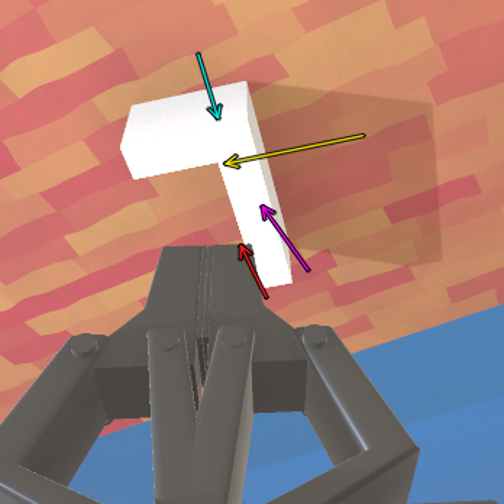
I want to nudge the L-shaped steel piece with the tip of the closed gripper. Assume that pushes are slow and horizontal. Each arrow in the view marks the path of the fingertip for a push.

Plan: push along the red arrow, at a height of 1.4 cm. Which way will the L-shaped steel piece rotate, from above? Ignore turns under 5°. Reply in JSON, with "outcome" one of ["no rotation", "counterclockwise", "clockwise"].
{"outcome": "no rotation"}
